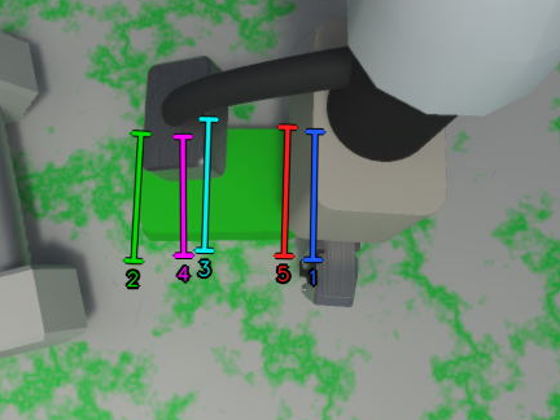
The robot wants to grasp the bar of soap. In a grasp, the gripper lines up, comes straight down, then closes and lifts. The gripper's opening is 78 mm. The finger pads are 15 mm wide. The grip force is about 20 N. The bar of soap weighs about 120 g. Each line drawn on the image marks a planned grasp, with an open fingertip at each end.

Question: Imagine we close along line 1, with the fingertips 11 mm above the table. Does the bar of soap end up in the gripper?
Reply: No
